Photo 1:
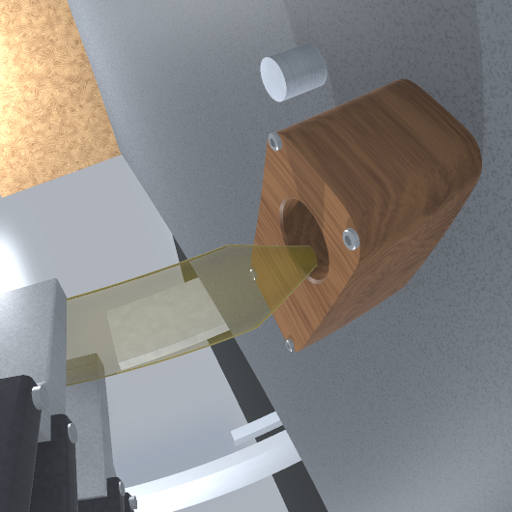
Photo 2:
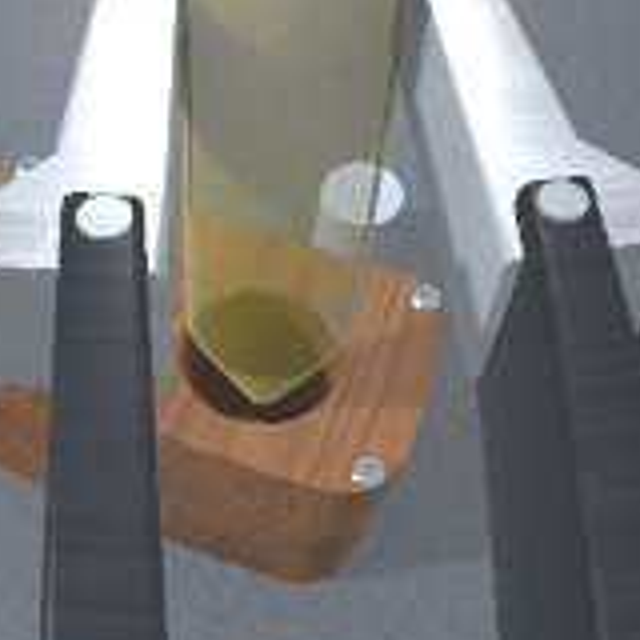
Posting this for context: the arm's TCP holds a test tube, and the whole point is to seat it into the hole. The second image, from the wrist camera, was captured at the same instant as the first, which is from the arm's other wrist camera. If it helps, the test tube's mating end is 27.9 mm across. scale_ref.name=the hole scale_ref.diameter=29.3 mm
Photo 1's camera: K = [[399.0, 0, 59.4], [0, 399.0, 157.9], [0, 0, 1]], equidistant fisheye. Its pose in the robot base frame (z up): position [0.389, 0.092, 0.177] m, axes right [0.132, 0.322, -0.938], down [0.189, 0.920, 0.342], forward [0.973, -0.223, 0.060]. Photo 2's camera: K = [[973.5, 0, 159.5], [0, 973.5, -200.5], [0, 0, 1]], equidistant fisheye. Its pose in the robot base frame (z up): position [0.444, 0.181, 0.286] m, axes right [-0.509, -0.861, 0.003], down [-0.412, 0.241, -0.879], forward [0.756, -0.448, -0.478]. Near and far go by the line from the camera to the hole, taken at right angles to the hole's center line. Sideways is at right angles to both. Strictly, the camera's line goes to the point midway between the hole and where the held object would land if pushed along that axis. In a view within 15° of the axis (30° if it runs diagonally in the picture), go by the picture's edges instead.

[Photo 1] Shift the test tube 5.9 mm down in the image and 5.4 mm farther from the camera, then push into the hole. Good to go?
Not yet. That move goes the wrong way. Swing the test tube's back end 2° down in the image and 5° closer to the camera, pivoting on its tip. Move the test tube 5.9 mm up in the image and 5.4 mm farther from the camera. Then push it straight in.
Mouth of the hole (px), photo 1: (302, 241)
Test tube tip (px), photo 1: (312, 256)
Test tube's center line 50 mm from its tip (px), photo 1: (165, 314)
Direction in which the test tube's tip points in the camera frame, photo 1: [0.93, -0.34, -0.15]
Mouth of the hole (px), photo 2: (263, 354)
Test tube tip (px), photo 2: (263, 388)
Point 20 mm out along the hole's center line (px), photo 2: (272, 300)
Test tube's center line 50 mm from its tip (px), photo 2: (279, 210)
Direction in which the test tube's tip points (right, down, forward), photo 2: [0.02, 0.92, 0.40]
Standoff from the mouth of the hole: 1.4 mm
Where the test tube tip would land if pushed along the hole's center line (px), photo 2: (262, 391)
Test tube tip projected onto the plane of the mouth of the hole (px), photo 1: (315, 254)
